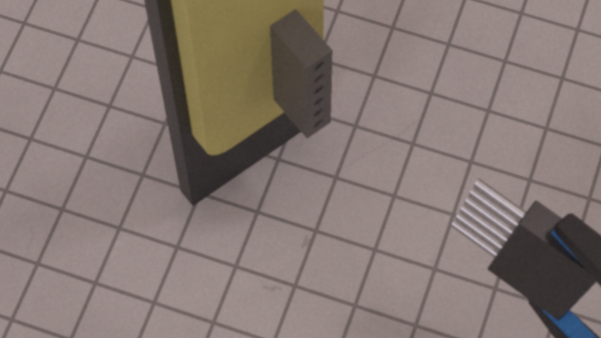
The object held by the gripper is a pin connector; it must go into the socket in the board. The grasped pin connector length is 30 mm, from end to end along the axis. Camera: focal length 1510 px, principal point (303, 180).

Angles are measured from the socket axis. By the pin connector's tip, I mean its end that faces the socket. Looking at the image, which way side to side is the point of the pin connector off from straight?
Left
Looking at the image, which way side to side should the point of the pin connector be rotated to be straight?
Right
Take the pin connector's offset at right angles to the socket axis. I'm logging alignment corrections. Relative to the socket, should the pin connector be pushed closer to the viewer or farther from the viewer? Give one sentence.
It should be pushed closer to the viewer.
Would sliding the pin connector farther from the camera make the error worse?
Yes
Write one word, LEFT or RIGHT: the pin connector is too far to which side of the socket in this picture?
RIGHT
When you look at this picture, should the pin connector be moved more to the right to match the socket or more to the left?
left
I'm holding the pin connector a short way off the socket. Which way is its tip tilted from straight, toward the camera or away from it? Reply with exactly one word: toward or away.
toward
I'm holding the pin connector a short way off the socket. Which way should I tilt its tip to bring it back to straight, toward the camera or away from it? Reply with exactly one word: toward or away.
away
